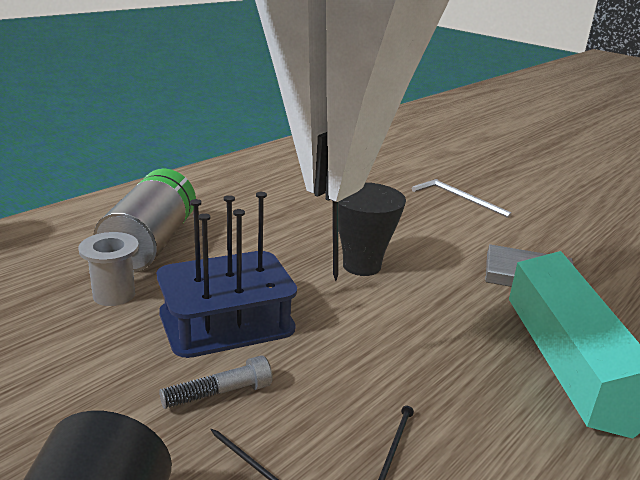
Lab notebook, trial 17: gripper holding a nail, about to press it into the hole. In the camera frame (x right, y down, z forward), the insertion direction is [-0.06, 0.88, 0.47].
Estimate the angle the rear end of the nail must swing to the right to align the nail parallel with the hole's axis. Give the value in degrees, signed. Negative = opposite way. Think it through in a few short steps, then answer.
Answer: Bottom at (335, 281)
30 mm back along its center line: (335, 210)
If it were straight, that would be at (341, 211)
The difference has a component of 6.2 px to the left
At about 2.75 px/mm, that's 6.2 / 2.75 = 2.3 mm
Its rear end leans asin(2.3 / 30) = 4° that way, so its bottom points to the right
Answer: +4
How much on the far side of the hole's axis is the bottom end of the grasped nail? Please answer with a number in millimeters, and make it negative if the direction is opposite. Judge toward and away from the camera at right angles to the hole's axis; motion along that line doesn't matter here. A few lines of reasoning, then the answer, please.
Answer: Bottom at (335, 281), hole at (270, 285)
Gap along the axis ≈ 21.5 mm
Pushed straight in, it lands at (332, 327)
Its miss has a component of 38.6 px nearer to the camera
Scale that way ≈ 1.33 px/mm
Offset = 38.6 / 1.33 = 29.0 mm
Answer: -29.0
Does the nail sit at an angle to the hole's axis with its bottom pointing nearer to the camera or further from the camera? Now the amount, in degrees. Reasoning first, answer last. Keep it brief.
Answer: If it were straight, the nail would be seen about 59° from end-on
It's seen about 59° from end-on
Its rear end leans 59 - 59 = 0°
Answer: 0 deg
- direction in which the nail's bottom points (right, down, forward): [0.02, 0.89, 0.46]
